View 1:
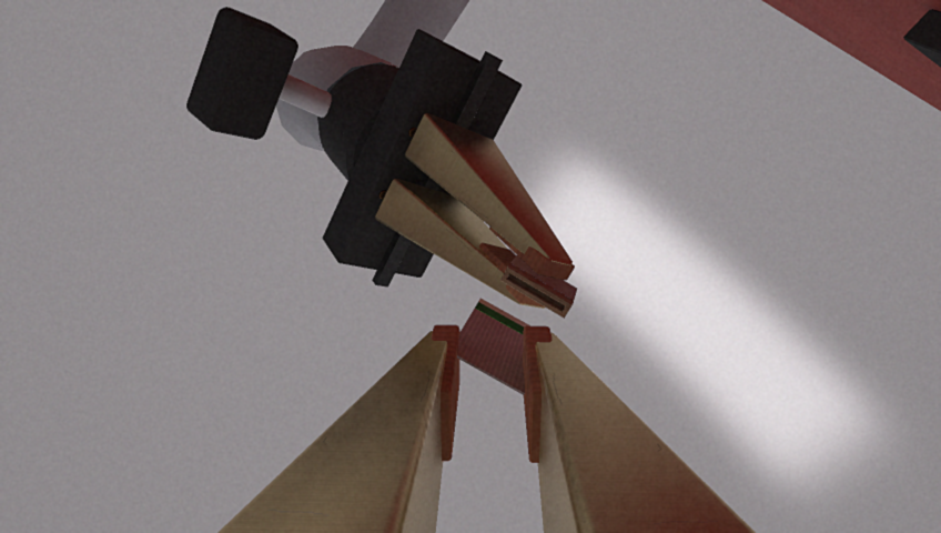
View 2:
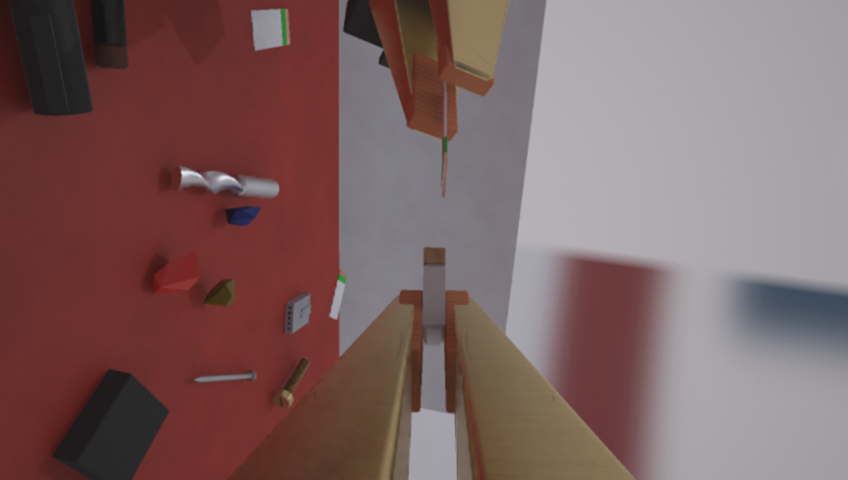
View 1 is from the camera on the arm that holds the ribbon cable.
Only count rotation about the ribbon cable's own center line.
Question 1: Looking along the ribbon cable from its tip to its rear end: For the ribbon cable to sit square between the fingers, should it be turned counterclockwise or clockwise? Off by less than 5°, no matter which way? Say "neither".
Clockwise
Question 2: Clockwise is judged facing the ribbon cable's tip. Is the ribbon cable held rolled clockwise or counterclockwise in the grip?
Counterclockwise
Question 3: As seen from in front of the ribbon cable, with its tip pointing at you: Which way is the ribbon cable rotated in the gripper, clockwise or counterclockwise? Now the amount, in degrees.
Counterclockwise, 27°
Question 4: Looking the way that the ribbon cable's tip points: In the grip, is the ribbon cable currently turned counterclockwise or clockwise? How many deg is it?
Clockwise, 27°
